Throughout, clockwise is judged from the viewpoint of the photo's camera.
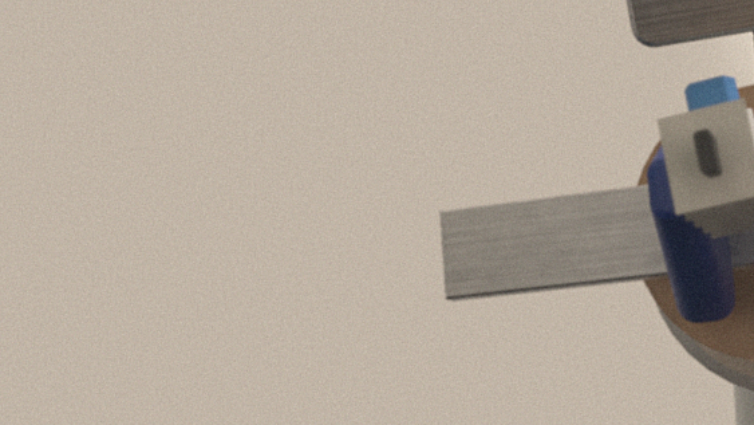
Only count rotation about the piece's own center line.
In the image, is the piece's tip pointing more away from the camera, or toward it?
toward
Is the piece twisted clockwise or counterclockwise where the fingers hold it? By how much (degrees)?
counterclockwise, 6.0°
